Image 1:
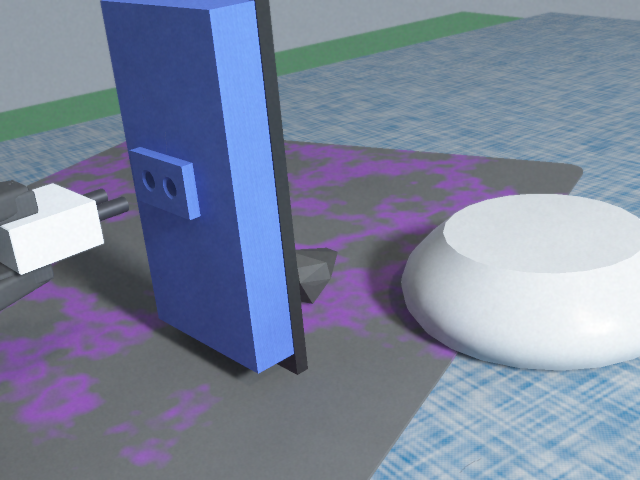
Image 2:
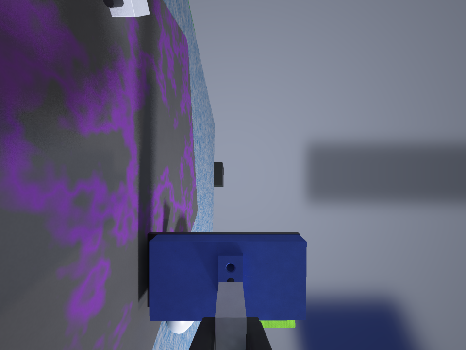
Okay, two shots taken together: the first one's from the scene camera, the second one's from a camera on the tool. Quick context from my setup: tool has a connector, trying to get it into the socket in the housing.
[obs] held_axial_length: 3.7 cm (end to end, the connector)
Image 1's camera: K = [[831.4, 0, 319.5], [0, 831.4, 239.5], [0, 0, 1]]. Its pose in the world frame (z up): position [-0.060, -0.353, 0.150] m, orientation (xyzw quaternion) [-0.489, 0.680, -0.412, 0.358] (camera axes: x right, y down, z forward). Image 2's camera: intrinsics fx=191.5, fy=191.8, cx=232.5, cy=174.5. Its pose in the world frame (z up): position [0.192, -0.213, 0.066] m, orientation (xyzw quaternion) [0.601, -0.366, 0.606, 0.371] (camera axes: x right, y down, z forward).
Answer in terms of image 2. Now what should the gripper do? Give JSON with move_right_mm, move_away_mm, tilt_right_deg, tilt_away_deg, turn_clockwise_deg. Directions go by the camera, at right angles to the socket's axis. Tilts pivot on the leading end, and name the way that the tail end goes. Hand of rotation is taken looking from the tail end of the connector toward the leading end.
{"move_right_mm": -0.1, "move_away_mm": 0.0, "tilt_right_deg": 0, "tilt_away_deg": 0, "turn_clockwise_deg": 0}
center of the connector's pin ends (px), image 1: (114, 199)
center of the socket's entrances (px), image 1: (158, 184)
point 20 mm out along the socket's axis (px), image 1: (102, 204)
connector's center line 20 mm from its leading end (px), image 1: (53, 221)
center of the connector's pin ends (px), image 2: (230, 291)
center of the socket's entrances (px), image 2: (230, 276)
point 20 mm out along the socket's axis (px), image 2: (230, 295)
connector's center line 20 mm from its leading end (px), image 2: (230, 315)
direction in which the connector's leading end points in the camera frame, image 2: [-0.01, -0.02, 1.00]
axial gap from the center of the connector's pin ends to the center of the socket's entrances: 16.0 mm
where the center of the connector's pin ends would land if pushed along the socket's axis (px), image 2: (230, 276)
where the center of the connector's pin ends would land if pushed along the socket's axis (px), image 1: (159, 184)
